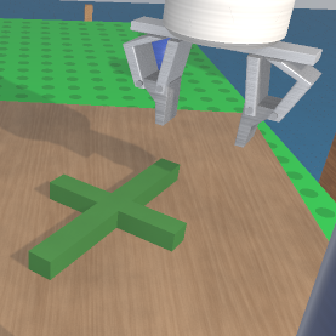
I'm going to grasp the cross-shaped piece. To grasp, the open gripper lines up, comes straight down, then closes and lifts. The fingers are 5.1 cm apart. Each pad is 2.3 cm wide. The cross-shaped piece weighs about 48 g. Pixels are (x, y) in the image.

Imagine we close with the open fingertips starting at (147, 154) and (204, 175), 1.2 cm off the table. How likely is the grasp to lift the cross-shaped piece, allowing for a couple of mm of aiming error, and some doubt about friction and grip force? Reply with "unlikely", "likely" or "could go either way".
could go either way
